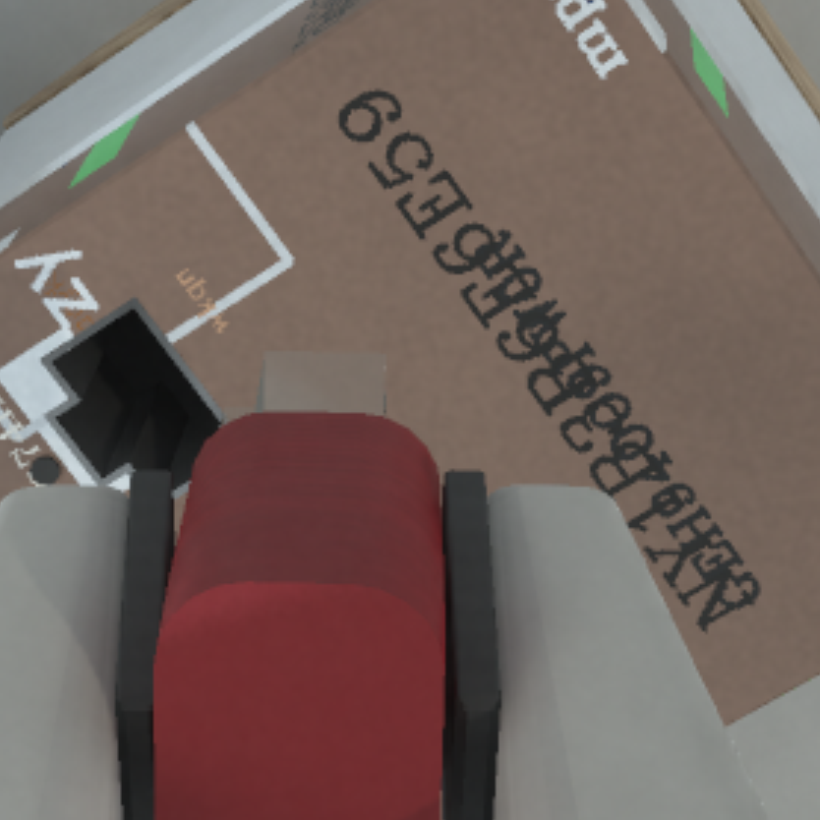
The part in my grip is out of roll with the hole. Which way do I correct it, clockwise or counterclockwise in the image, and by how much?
Counterclockwise, by 36.0°.

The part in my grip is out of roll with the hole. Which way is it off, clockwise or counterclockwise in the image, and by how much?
Clockwise, by 36.0°.

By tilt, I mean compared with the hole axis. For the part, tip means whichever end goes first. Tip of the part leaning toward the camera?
No

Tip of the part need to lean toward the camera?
Yes

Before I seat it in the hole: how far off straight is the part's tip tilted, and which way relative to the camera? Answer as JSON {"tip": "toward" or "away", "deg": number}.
{"tip": "away", "deg": 4.1}

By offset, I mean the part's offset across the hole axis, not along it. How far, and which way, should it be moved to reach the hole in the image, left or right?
11 mm left

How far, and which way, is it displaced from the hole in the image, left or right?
11 mm right

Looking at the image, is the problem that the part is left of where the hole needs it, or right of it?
It's right of it.

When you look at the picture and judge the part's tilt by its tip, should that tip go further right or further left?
The tip should go further right.

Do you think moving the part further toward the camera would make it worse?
Yes

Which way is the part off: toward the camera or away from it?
Toward the camera, 13 mm.
